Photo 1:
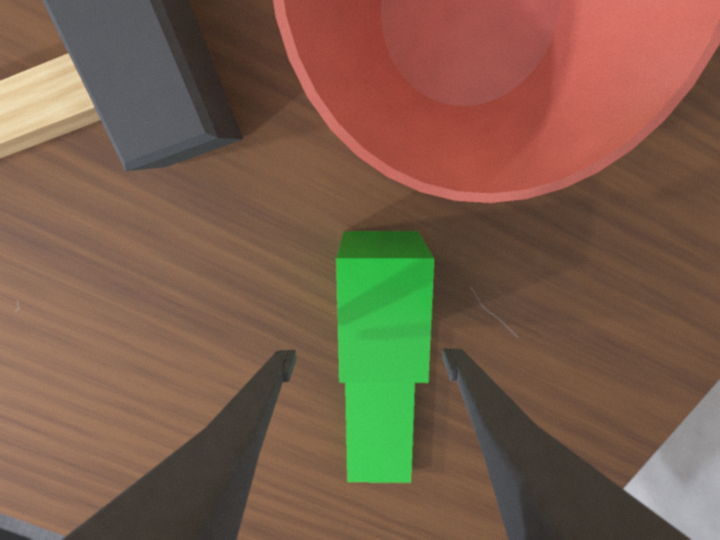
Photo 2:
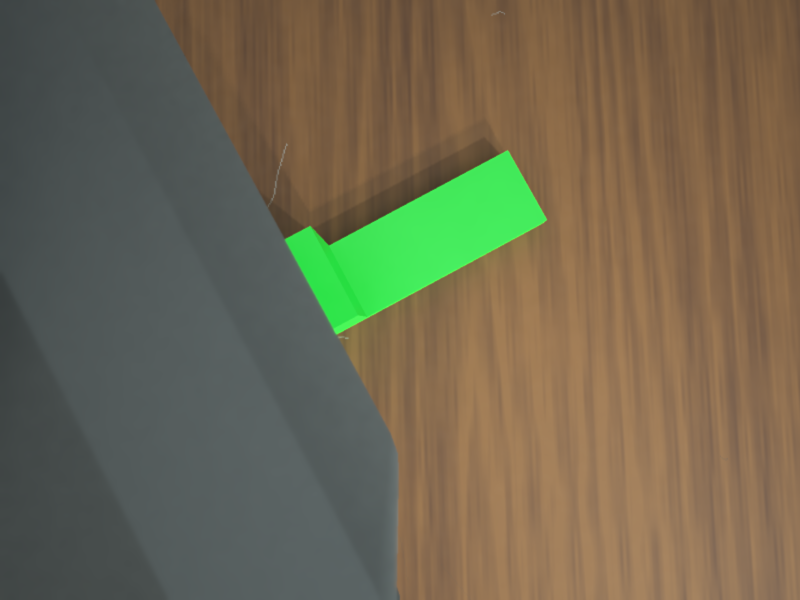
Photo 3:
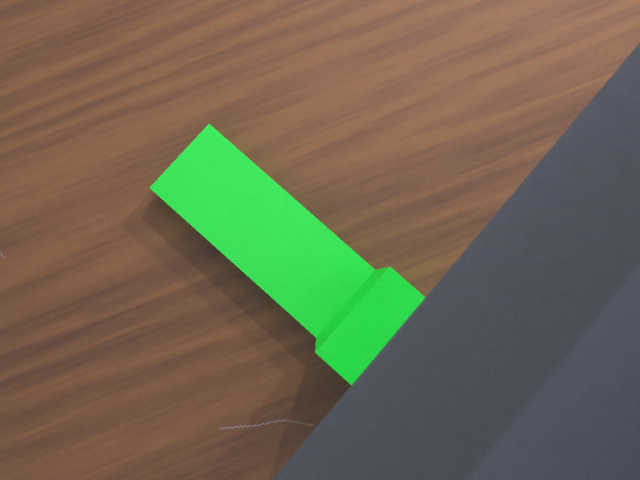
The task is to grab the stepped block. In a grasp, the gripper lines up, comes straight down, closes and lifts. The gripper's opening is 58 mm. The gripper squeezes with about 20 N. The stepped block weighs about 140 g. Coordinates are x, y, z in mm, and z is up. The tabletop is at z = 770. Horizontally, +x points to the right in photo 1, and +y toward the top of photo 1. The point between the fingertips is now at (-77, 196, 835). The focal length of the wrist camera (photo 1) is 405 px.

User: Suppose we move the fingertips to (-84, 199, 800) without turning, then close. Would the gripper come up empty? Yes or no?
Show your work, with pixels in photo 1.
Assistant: Open fingertips: (293, 311) and (415, 310)
Their height above the table: 30 mm
Way in: a finger hits the stepped block at (422, 327).
Answer: Yes

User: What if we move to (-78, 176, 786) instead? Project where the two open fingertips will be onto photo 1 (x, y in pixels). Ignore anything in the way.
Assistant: (311, 342) and (421, 341)

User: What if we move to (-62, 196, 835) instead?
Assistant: (335, 354) and (481, 353)

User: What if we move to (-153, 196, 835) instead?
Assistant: (107, 353) and (251, 351)
